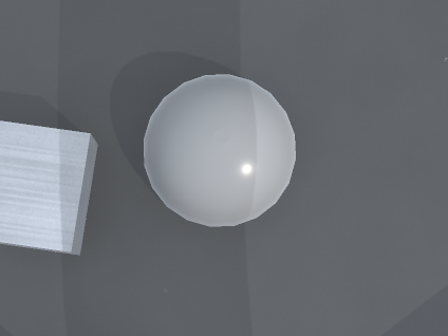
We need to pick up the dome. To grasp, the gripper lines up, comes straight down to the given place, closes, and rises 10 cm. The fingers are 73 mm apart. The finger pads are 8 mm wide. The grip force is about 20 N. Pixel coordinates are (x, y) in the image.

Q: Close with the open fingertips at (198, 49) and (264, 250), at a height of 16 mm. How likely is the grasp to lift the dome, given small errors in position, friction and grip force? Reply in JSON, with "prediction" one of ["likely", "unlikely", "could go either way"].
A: {"prediction": "could go either way"}
